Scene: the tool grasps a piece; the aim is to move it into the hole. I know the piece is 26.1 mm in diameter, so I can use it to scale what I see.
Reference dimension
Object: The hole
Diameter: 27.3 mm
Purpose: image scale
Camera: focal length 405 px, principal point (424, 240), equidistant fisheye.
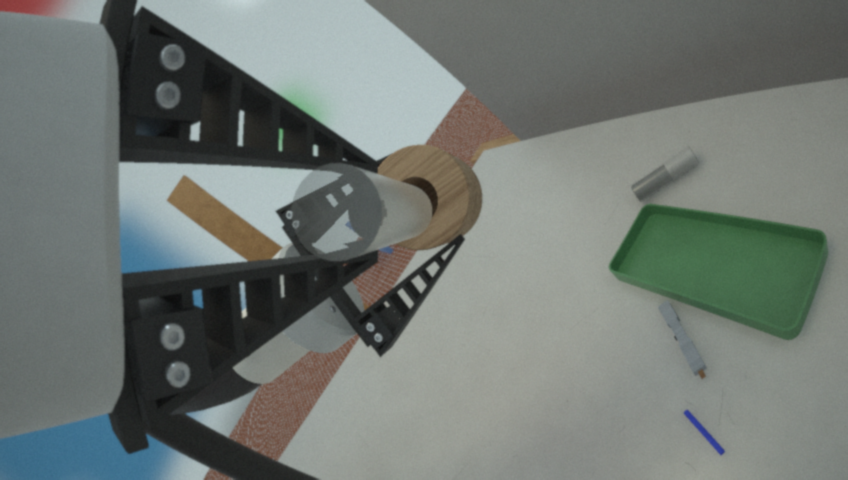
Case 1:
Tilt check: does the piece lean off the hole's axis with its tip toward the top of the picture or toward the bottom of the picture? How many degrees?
down, 1°
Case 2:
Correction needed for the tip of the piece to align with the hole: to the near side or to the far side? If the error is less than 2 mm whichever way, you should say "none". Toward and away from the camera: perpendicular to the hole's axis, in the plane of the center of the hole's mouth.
far side
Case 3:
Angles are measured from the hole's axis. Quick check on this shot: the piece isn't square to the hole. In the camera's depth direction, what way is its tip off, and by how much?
Away from the camera, 8°
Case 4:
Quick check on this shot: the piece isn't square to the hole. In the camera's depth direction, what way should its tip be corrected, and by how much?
Toward the camera, 8°
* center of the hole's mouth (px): (414, 200)
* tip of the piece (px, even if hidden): (405, 211)
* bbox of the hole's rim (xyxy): [392, 176, 438, 224]
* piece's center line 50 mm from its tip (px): (377, 211)
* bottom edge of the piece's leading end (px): (406, 235)
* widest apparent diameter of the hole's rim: 48 px
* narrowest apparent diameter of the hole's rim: 46 px
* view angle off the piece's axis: 12°
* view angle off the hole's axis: 19°
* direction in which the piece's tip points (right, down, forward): [0.16, -0.07, 0.98]
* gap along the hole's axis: 31.3 mm
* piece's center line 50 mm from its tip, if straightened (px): (360, 213)
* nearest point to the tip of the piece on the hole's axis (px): (394, 200)
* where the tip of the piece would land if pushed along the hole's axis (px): (424, 210)
